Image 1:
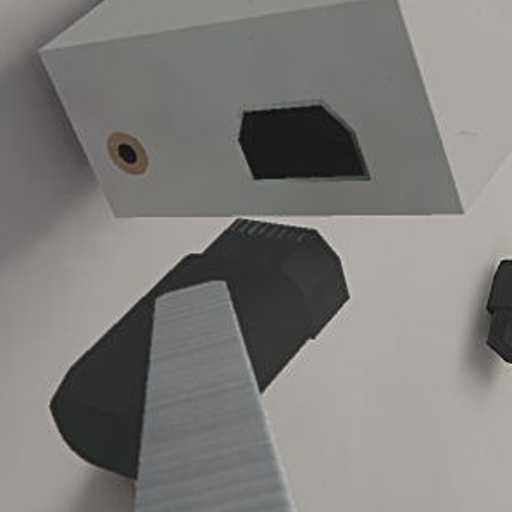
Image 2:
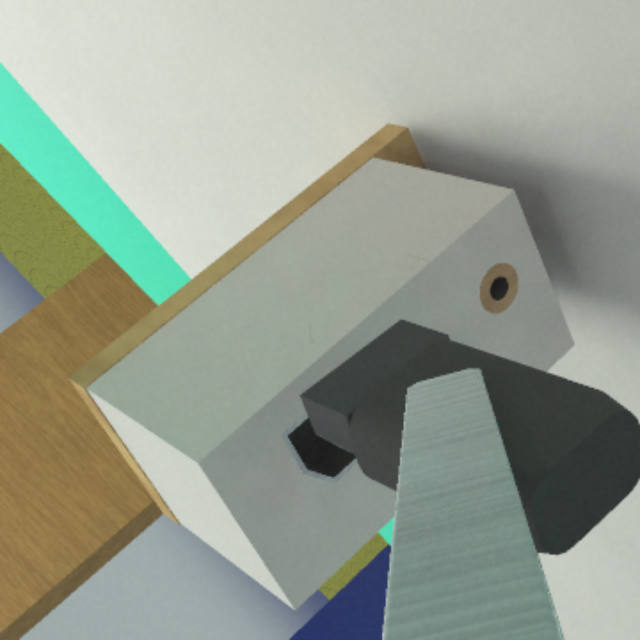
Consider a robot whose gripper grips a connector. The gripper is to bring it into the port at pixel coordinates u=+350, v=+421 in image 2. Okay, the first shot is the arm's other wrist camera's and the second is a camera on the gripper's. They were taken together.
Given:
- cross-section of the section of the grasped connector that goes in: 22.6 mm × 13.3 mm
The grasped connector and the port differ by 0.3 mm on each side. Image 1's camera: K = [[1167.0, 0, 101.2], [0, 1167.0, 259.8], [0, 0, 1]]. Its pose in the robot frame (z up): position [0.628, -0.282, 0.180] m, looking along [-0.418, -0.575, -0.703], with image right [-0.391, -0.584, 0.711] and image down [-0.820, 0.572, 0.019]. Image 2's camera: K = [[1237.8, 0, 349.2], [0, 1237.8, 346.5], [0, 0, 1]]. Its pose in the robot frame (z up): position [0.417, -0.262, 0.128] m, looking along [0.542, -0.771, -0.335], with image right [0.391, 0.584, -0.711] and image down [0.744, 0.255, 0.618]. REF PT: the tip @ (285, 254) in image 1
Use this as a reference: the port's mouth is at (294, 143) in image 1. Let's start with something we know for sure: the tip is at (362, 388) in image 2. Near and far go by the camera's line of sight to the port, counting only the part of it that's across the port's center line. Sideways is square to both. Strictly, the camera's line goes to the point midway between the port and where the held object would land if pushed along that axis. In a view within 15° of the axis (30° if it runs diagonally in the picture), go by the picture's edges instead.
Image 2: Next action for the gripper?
Swing the connector's tail end 2° down in the image, pivoting on its tip. Turn it 7° counterclockwise, as seen from its tail end. Shift the connector 6.0 mm down in the image and 12.6 mm away from the camera. Then slide it straight in.
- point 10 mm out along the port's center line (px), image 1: (265, 174)
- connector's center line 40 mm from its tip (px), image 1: (144, 403)
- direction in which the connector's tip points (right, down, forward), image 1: [0.62, -0.56, 0.55]
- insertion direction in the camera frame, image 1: [0.58, -0.57, 0.58]
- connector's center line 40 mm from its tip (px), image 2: (542, 462)
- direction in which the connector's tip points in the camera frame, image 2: [-0.62, -0.23, 0.75]
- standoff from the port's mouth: 13.5 mm
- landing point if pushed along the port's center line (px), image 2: (316, 366)
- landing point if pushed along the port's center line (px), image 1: (323, 211)
